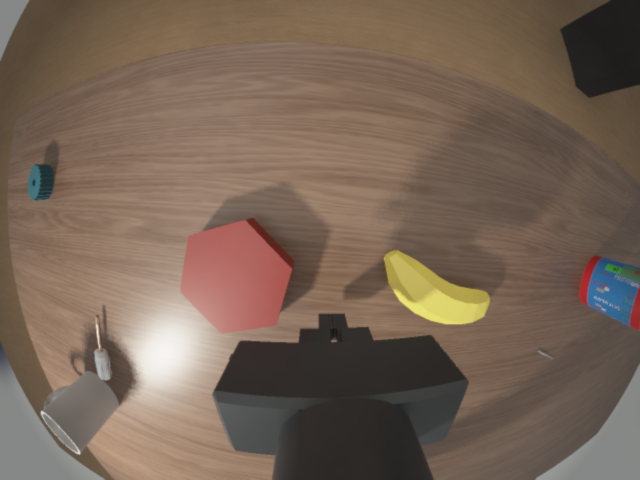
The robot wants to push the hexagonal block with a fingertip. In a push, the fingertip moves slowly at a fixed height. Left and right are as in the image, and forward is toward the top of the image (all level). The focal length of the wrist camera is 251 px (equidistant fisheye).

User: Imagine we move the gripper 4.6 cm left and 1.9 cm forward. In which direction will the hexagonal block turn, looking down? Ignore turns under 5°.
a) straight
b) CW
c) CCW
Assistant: a
